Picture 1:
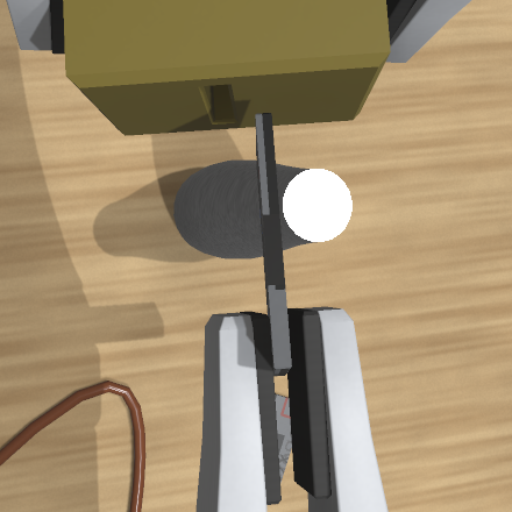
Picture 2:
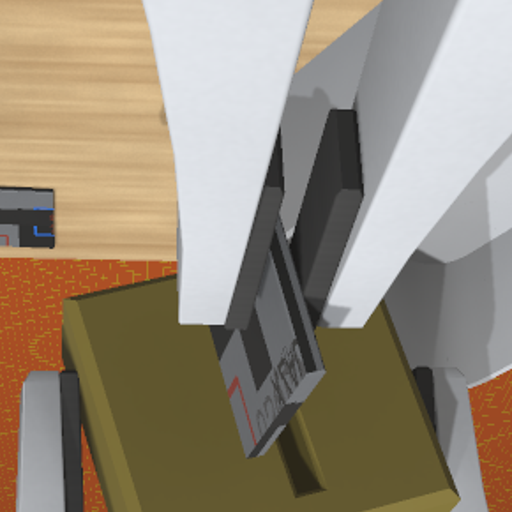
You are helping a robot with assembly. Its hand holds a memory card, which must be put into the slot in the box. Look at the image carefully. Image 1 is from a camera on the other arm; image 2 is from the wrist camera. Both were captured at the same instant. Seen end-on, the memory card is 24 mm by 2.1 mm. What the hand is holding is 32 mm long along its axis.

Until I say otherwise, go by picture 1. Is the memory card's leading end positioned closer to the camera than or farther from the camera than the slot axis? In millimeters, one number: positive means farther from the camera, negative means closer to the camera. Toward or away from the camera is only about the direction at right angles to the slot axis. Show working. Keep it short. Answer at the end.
Picture 1: leading end at [263, 139], slot at [220, 106]
Picture 2: leading end at [227, 359], slot at [276, 394]
Let g be the gap along the axis, d the offset away from picture 1's camera, and s the offset to the right in picture 1
s ≈ 5.6 mm
In picture 1 it looks 5.1 mm out along the axis: 0.98 g + 0.2 d = 5.1
In picture 2 it looks 1.6 mm out along the axis: 0.43 g + 0.72 d - 0.54 s = 1.6
Solving: g = 4.4 mm, d = 3.8 mm
So: 3.8
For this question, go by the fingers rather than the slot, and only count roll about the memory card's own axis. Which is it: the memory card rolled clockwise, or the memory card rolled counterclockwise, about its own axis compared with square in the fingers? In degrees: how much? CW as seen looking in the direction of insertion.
14° counterclockwise
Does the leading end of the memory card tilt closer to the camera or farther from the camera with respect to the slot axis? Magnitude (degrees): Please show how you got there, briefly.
Leading end at [263, 139]
30 mm back along its center line: [279, 357]
If it were straight, that would be at [277, 357]
The difference has a component of 2.3 px closer to the camera
At about 0.6 px/mm, that's 2.3 / 0.6 = 3.8 mm
Its tail end leans asin(3.8 / 30) = 7° that way, so its leading end points farther from the camera
So: 7° farther
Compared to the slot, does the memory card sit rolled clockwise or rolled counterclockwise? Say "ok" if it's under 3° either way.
ok
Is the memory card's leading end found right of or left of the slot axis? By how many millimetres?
5.6 mm right
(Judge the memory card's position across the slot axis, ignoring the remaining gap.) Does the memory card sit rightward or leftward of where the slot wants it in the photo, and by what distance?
Rightward, 5.6 mm
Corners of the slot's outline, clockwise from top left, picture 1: [202, 87], [227, 85], [235, 122], [215, 123]
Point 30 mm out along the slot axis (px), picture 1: [233, 327]
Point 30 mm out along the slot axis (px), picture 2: [325, 270]
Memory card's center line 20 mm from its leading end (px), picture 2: [257, 298]
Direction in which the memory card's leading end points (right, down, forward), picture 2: [-0.14, 0.21, 0.97]
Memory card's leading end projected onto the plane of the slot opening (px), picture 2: [222, 374]
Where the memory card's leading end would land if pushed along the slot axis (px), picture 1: [261, 109]
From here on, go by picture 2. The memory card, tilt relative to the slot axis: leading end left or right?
Left
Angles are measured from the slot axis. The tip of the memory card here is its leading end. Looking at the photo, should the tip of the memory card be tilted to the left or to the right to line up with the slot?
To the right.
